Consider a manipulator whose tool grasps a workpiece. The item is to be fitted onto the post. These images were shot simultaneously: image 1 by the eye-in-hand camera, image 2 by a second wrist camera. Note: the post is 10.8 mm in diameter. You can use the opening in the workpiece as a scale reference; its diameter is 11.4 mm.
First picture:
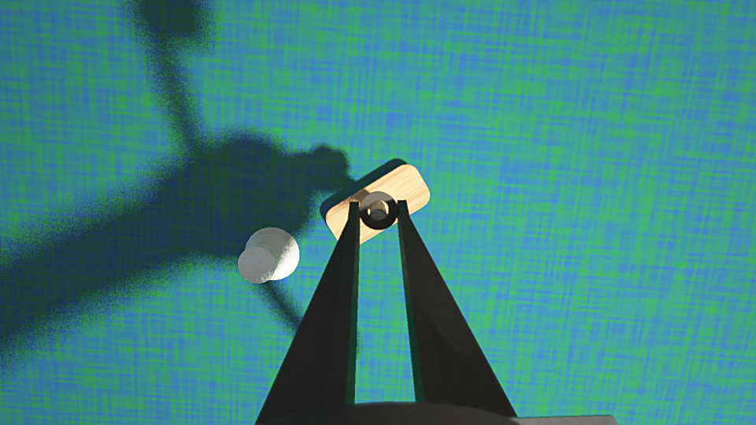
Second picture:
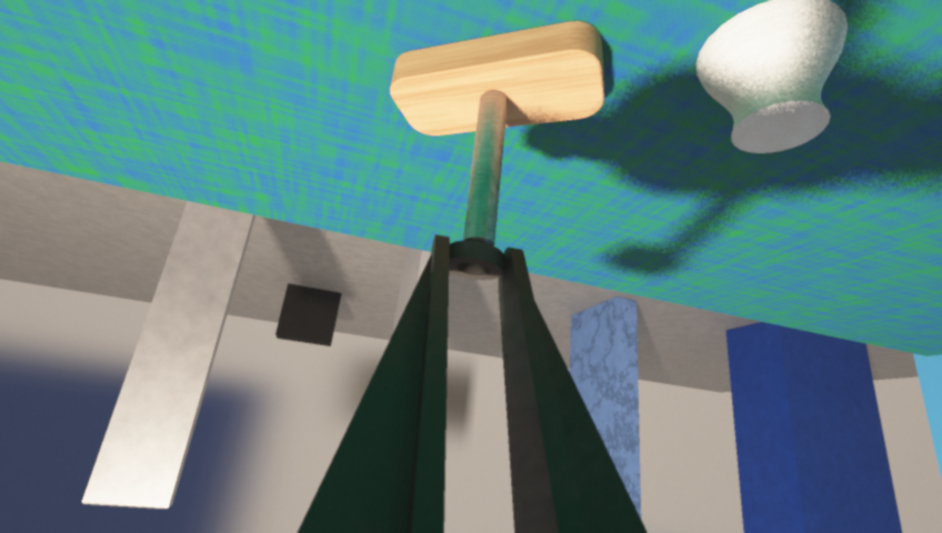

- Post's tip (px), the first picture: (378, 218)
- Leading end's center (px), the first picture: (378, 209)
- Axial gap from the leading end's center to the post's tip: 0.0006 m
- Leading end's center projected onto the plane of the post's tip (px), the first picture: (378, 209)
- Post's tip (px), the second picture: (478, 246)
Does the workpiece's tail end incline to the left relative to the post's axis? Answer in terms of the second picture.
Yes
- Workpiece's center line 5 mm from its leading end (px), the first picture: (378, 210)
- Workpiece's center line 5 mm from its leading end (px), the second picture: (473, 266)
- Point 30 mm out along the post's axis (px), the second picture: (469, 333)
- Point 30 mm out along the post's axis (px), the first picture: (378, 227)
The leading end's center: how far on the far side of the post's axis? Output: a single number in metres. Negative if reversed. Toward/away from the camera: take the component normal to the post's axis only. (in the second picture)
0.0048
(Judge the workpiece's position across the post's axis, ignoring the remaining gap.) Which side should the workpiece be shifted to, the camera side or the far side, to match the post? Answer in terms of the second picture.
The camera side, 4.8 mm.
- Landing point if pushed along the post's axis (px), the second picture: (475, 251)
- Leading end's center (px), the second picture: (475, 252)
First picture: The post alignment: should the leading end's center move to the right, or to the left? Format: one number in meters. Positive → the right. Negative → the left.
0.0002
